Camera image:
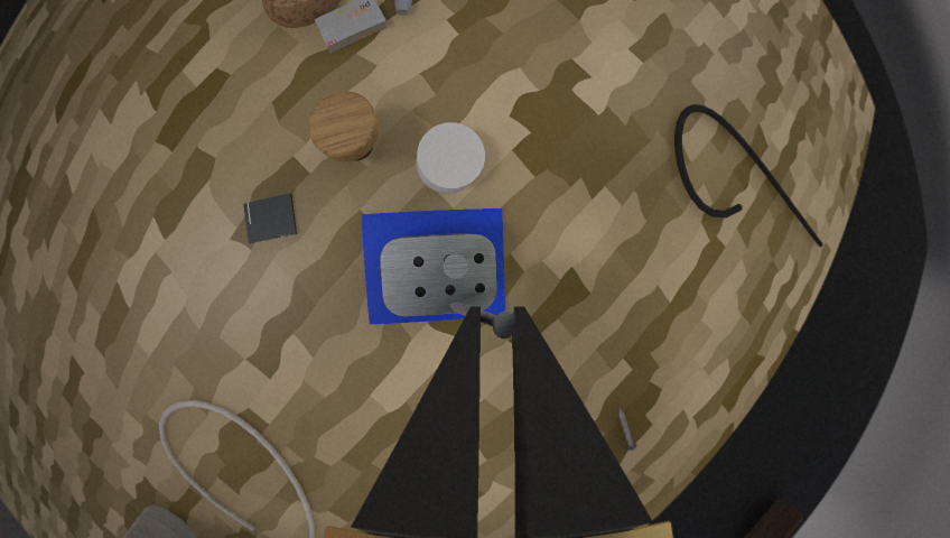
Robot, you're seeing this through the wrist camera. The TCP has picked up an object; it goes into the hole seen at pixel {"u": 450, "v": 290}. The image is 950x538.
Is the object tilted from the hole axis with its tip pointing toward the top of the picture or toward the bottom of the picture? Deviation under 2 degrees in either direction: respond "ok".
ok
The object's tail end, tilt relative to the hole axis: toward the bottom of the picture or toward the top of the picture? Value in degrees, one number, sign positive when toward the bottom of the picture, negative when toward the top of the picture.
-1
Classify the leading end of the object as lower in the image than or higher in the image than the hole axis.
Lower
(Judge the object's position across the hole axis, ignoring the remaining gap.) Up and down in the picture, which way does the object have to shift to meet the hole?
Up
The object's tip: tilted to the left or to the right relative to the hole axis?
Left
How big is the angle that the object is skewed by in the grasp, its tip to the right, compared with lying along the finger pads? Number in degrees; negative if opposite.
-31
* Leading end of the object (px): (450, 304)
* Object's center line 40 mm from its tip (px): (502, 323)
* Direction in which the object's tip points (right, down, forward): [-0.50, -0.08, 0.86]
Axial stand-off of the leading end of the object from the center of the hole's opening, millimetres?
Can't tell exactly from nearly end-on: about 3 to 21 mm. A look from the side would help.
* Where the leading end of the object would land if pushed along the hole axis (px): (448, 300)
